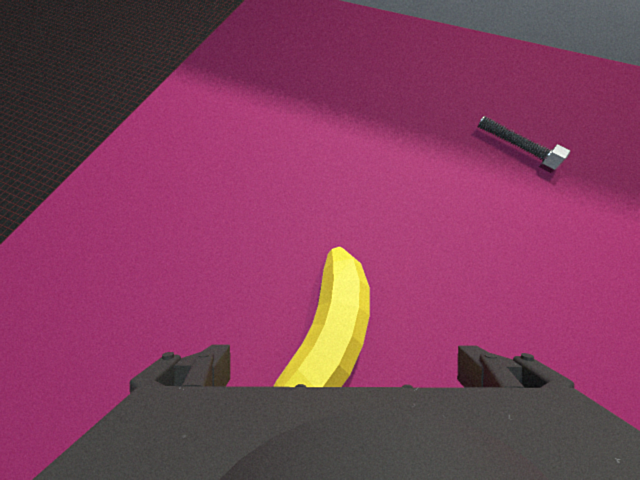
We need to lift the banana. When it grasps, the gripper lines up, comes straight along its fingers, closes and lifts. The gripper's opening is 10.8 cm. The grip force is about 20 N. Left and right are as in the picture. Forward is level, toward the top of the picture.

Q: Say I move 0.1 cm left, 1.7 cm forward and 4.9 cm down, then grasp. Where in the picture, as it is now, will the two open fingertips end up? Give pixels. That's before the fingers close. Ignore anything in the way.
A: [253, 341] and [421, 342]

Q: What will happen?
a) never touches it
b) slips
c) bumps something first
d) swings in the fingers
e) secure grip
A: e

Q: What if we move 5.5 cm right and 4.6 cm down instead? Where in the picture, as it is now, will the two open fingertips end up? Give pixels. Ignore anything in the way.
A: [339, 370] and [518, 370]
